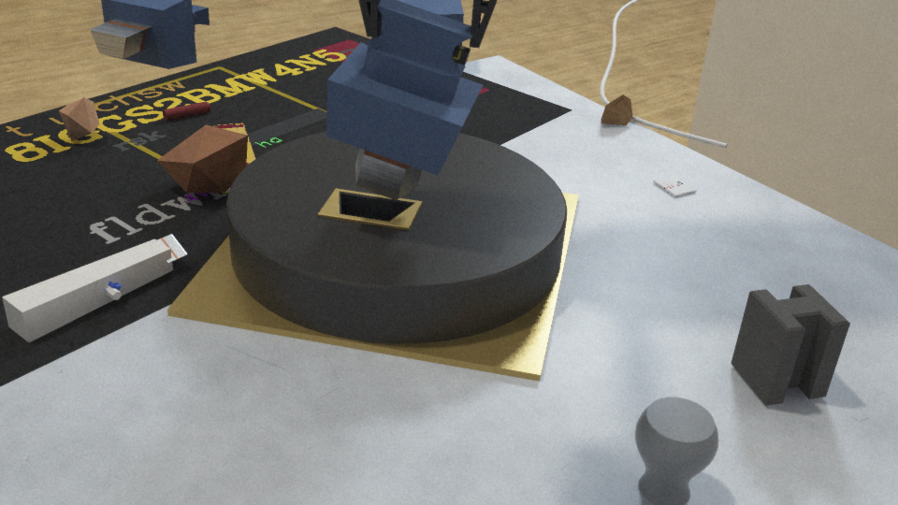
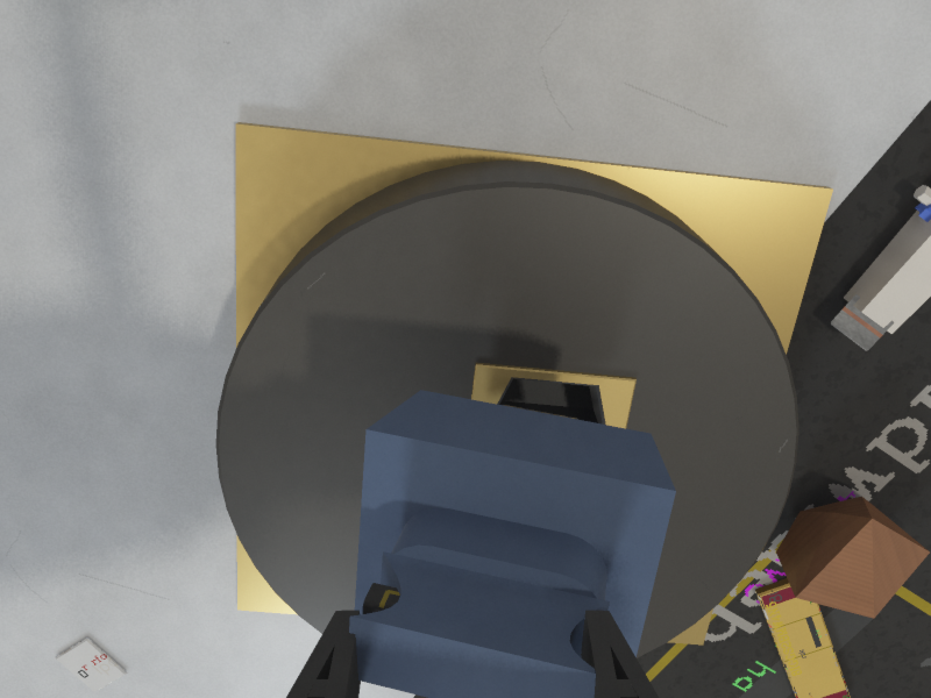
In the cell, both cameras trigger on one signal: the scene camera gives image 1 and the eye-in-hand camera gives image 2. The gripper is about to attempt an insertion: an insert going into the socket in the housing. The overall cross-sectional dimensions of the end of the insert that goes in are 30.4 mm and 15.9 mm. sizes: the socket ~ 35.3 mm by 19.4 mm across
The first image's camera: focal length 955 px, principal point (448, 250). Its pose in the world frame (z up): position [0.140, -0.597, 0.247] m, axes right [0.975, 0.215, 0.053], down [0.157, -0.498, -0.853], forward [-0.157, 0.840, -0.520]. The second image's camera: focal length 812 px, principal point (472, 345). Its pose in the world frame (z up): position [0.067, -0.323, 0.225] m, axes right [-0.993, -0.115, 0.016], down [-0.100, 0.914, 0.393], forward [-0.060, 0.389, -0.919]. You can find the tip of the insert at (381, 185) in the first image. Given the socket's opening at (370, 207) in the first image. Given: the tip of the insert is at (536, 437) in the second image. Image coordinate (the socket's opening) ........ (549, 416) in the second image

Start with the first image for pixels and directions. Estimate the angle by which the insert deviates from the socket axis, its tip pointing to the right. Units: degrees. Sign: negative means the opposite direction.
-12
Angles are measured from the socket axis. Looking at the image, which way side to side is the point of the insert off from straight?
Left
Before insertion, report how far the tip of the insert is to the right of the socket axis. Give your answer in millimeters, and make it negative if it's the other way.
+5
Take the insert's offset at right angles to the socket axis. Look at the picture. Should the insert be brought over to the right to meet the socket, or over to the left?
left
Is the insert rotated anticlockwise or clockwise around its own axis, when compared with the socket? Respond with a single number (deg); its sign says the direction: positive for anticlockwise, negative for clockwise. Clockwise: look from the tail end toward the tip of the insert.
0
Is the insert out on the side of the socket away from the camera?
No
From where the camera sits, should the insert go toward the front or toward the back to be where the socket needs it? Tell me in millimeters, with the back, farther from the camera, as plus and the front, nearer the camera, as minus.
+1 mm
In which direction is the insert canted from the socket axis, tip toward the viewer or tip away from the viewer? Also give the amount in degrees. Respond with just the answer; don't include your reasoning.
away, 4°
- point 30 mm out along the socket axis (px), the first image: (371, 148)
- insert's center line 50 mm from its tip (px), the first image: (407, 88)
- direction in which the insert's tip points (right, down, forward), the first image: [-0.26, 0.80, 0.54]
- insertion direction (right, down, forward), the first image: [-0.05, 0.85, 0.52]
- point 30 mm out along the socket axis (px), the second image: (562, 477)
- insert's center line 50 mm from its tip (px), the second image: (503, 554)
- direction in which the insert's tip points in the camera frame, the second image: [0.20, -0.36, 0.91]
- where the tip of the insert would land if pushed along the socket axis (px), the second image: (532, 416)
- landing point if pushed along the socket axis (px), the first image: (380, 208)
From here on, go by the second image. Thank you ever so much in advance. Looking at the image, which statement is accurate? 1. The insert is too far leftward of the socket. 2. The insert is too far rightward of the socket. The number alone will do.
1
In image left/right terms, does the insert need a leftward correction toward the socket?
No
